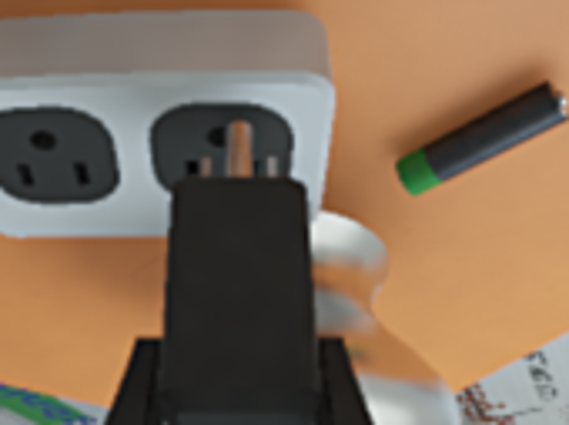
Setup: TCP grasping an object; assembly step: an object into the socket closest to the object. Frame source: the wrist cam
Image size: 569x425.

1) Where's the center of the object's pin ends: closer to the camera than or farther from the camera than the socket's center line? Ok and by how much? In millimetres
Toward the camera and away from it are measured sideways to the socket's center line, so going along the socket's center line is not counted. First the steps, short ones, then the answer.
Leading end at (239, 149), socket at (221, 156)
Gap along the axis ≈ 7.0 mm
Pushed straight in, it lands at (239, 123)
Its miss has a component of 33.4 px closer to the camera
Scale that way ≈ 3.29 px/mm
Offset = 33.4 / 3.29 = 10.2 mm
=> 10.2 mm closer
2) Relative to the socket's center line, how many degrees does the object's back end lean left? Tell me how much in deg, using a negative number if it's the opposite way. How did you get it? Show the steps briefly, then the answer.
Leading end at (239, 149)
50 mm back along its center line: (239, 390)
If it were straight, that would be at (239, 390)
The difference has a component of 0.0 px left
At about 6.36 px/mm, that's 0.0 / 6.36 = 0.0 mm
Its back end leans asin(0.0 / 50) = 0° that way
=> 0
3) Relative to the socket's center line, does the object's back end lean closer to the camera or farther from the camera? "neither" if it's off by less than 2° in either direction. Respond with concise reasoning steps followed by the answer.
If it were straight, the object would be seen about 48° from end-on
It's seen about 48° from end-on
Its back end leans 48 - 48 = 0°
=> neither
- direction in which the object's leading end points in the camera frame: [0.00, -0.86, 0.51]
